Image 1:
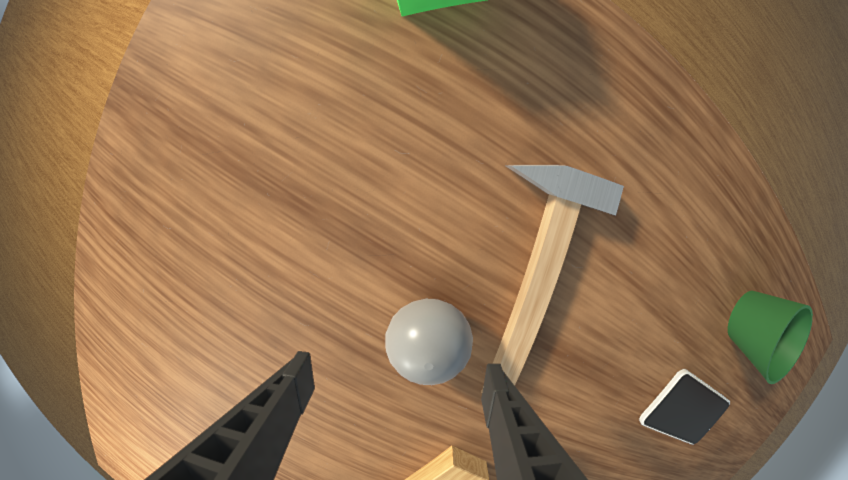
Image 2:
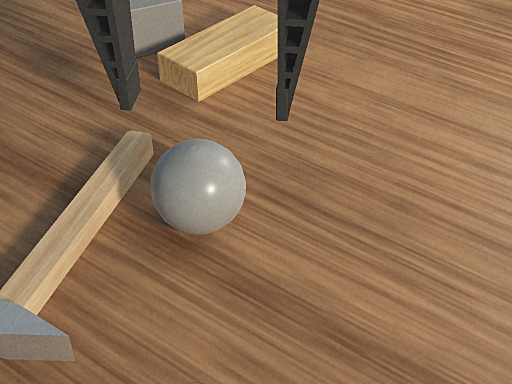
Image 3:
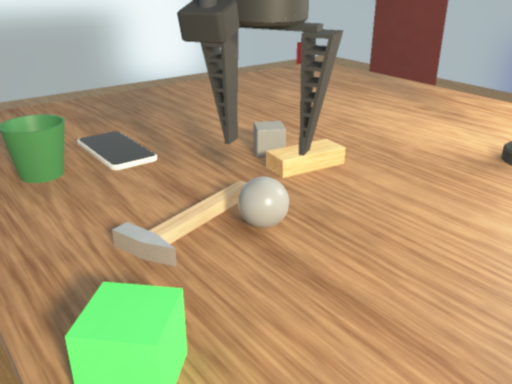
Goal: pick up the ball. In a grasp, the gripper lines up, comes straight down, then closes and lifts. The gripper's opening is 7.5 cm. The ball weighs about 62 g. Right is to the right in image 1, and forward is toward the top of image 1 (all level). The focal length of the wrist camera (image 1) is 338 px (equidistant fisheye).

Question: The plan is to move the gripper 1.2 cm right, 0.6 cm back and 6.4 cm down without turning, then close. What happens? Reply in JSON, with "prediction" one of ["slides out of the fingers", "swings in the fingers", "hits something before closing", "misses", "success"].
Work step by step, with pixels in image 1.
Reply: Open fingertips: (365, 319) and (488, 325)
Their height above the table: 4.3 cm
Way in: clear.
The fingers overlap it by 1.2 cm from their tips.
They meet a corner or a slope.
That's too steep for friction to hold.
Answer: {"prediction": "slides out of the fingers"}
